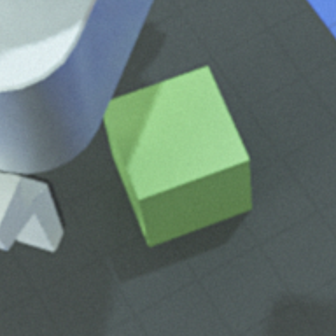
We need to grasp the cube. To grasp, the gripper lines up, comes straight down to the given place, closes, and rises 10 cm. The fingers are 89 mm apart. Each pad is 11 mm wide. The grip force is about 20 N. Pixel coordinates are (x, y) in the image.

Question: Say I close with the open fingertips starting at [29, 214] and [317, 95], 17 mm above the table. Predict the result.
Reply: It's held firmly, and lifts cleanly.
